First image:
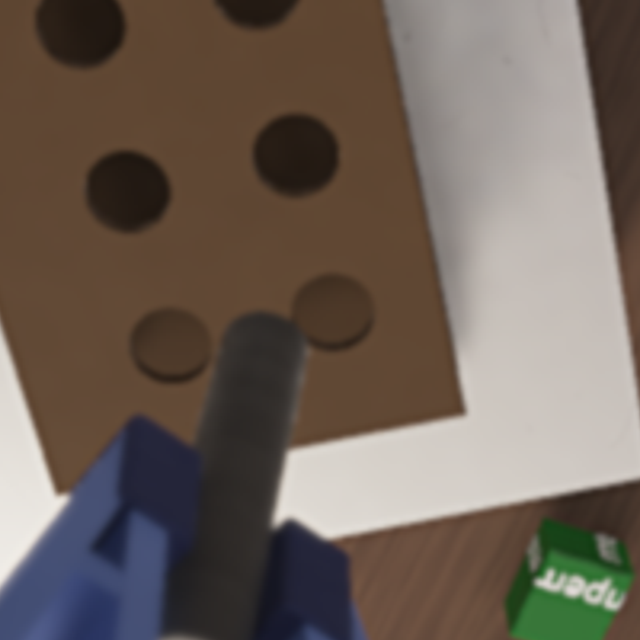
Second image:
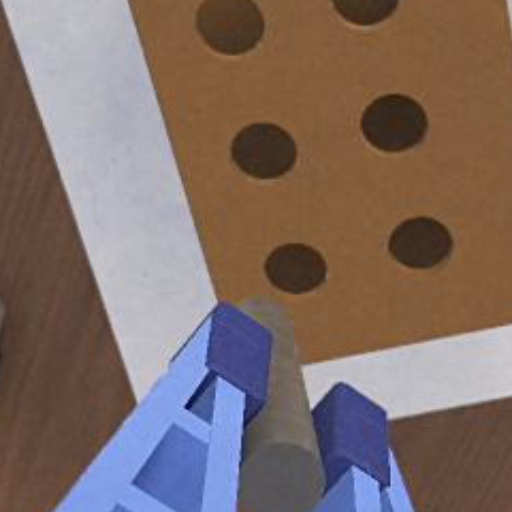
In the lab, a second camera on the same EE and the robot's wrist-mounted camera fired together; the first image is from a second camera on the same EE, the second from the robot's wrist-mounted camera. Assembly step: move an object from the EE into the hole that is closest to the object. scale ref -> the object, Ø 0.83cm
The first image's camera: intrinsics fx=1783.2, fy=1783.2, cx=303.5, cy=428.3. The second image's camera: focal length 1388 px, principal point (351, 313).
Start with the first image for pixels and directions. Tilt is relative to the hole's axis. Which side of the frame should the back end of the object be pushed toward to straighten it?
Right
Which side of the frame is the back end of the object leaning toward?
Left
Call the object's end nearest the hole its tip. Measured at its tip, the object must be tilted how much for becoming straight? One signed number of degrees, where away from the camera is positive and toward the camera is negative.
+9°
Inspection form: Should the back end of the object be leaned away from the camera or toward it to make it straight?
The back end should be leaned 9° toward the camera.
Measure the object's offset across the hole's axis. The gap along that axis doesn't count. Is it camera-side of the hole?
Yes.
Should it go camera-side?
No.
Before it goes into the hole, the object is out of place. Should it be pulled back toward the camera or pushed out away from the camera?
Pushed out
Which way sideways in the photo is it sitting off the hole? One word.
left
